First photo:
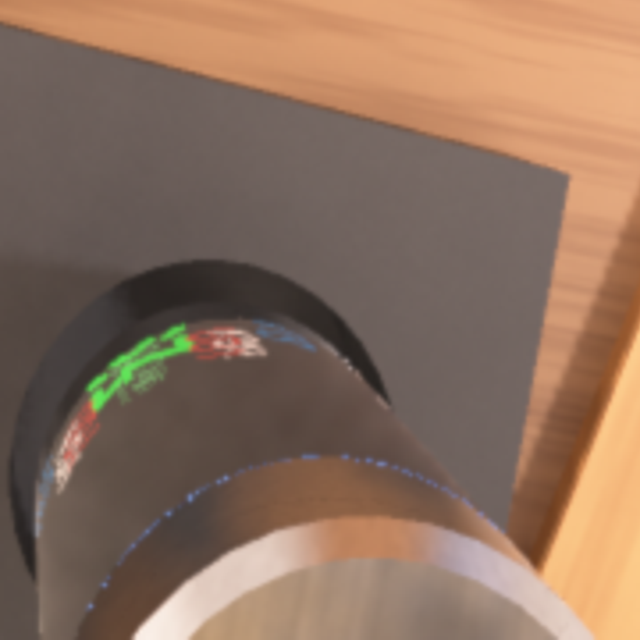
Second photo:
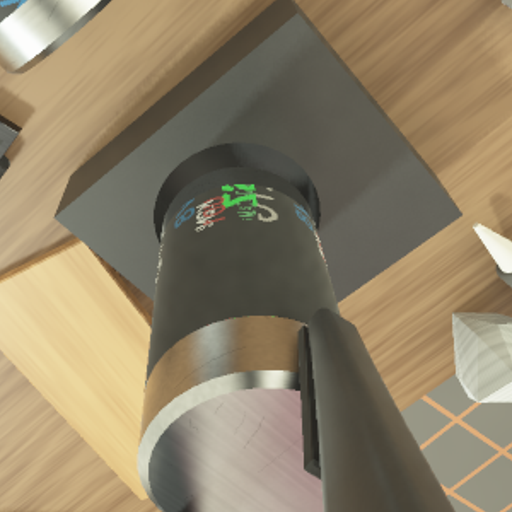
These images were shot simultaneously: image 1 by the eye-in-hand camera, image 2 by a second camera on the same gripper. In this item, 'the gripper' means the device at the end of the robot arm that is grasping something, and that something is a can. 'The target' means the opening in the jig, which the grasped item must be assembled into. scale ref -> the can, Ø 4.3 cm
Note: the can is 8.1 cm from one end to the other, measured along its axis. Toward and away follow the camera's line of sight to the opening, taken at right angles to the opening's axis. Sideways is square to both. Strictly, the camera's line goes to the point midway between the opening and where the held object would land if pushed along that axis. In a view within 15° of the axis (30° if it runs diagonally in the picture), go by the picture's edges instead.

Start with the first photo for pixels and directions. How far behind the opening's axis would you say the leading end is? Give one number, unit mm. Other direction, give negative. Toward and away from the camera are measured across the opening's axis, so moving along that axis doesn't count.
0
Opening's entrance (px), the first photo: (207, 468)
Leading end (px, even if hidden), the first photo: (214, 489)
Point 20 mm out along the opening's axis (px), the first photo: (229, 523)
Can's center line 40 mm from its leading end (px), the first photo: (270, 626)
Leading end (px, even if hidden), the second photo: (238, 231)
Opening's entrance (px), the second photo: (238, 218)
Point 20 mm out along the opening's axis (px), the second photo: (241, 256)
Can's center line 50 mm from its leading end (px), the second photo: (248, 351)
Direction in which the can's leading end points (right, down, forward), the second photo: [-0.09, -0.45, 0.89]
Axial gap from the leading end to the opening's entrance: 7 mm
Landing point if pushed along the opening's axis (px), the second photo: (237, 218)
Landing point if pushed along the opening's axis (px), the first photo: (206, 470)
